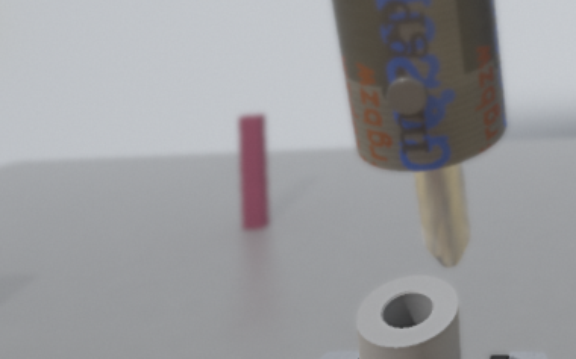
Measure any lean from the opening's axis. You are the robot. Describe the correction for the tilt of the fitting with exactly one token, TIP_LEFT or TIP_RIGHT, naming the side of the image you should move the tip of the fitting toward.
TIP_LEFT
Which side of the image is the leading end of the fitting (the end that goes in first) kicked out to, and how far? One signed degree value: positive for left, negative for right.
-3.7°
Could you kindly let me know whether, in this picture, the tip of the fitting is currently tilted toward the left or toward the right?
The tip is tilted toward the right.
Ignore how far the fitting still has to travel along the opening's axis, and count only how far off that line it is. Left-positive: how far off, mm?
-4.4 mm
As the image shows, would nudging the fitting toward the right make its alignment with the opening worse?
Yes
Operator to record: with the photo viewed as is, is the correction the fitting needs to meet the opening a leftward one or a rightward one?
Leftward
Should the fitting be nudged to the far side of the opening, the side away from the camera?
Yes
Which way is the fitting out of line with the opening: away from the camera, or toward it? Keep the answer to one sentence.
It is out of line toward the camera.
